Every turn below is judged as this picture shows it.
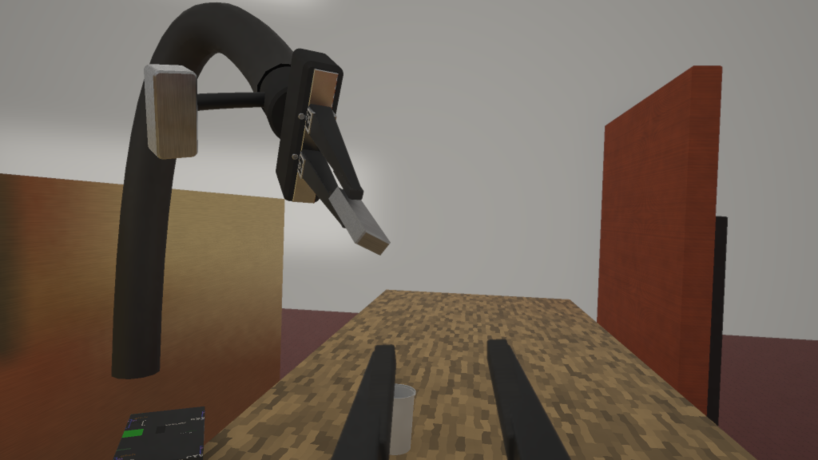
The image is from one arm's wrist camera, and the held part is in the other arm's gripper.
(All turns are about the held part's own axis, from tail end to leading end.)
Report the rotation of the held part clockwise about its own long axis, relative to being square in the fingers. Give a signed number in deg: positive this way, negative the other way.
25
